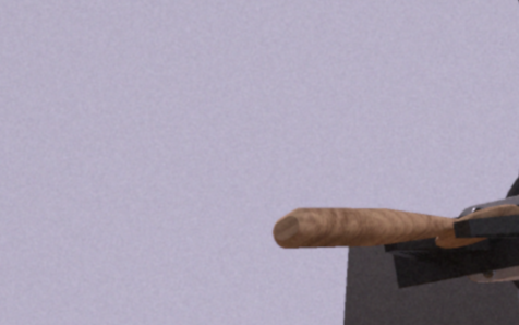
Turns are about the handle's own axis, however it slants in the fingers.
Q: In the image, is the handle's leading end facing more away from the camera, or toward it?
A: toward
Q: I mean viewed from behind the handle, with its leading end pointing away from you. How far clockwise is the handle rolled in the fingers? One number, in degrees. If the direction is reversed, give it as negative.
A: 18
